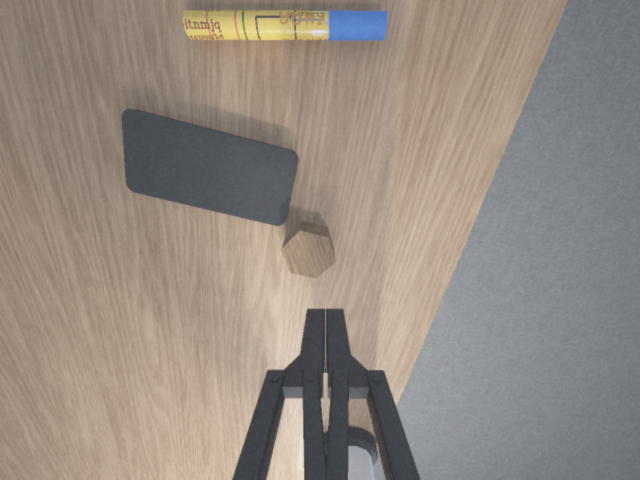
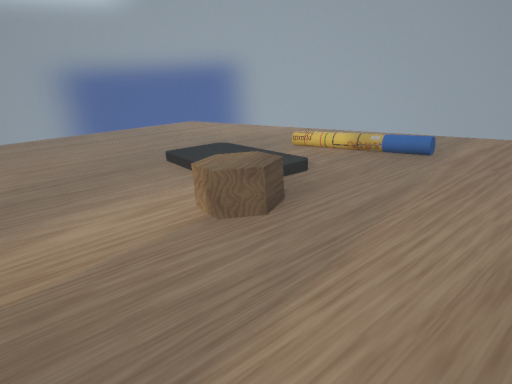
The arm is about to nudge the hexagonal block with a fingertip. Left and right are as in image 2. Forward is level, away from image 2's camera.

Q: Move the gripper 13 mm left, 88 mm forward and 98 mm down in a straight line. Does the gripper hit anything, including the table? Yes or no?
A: No
